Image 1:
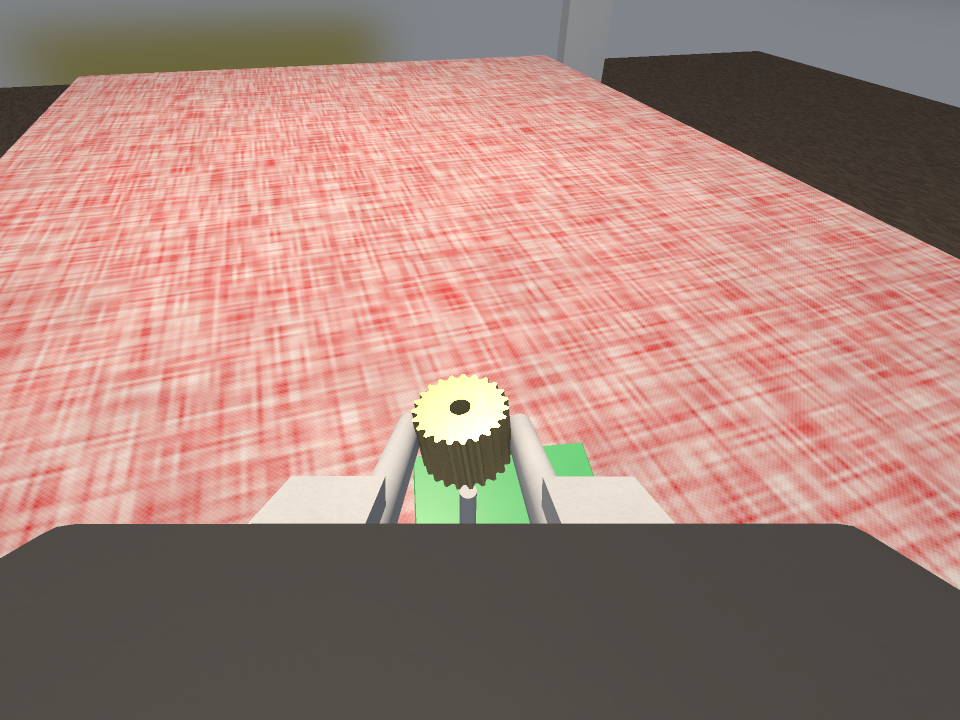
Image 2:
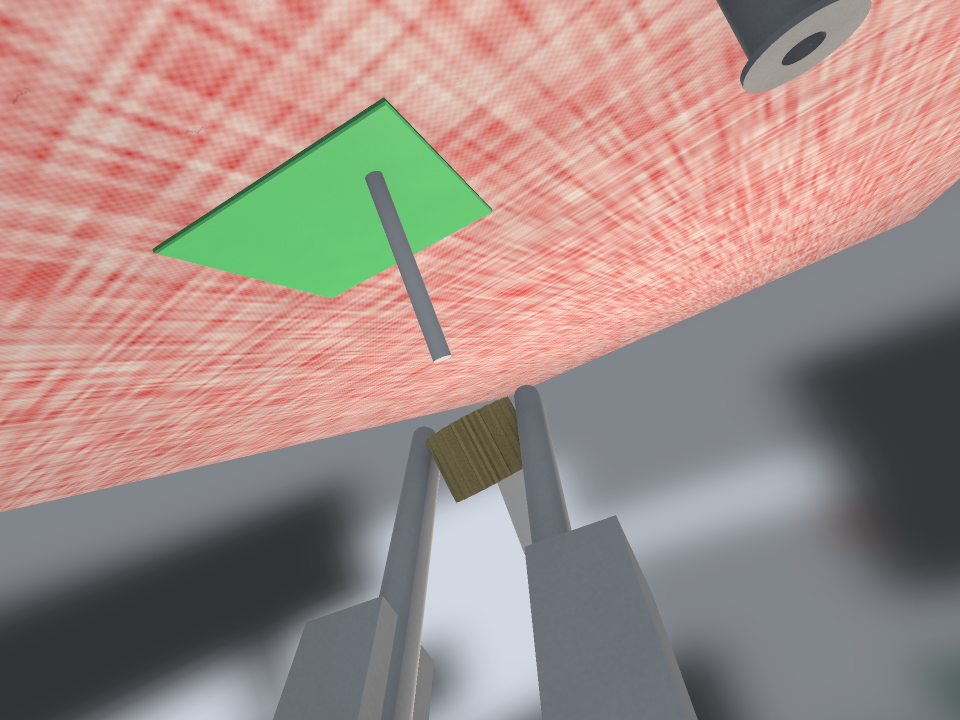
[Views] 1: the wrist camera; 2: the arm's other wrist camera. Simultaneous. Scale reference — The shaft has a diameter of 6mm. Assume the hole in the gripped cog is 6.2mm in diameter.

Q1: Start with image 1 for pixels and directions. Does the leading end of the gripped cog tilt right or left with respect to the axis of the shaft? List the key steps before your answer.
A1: Leading end at (467, 451)
20 mm back along its center line: (459, 407)
If it were straight, that would be at (468, 407)
The difference has a component of 8.3 px left
At about 3.46 px/mm, that's 8.3 / 3.46 = 2.4 mm
Its rear end leans asin(2.4 / 20) = 7° that way, so its leading end points right
So: right
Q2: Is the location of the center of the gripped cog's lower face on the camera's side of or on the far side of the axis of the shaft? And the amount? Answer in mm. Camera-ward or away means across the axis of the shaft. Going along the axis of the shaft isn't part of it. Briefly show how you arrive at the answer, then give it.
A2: Image 1: leading end at (467, 451), shaft at (468, 490)
Image 2: leading end at (467, 419), shaft at (442, 359)
Let g be the gap along the axis, d the offset away from image 1's camera, and s the offset to the right in image 1
s ≈ -0.4 mm
In image 1 it looks 12.0 mm out along the axis: 0.57 g + 0.82 d = 12.0
In image 2 it looks 19.6 mm out along the axis: 0.98 g + 0.18 d + 0.05 s = 19.6
Solving: g = 19.9 mm, d = 0.8 mm
So: far side, 0.8 mm
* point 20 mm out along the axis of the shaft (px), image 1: (468, 453)
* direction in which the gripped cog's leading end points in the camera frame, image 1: [0.09, 0.76, 0.64]
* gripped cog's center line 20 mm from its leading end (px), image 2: (498, 479)
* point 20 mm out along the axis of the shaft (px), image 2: (465, 420)
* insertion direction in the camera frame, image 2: [-0.36, -0.92, 0.16]
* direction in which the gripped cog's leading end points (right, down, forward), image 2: [-0.47, -0.87, 0.17]
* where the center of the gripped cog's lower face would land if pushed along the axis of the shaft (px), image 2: (444, 358)
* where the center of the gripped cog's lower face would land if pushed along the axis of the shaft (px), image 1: (467, 489)
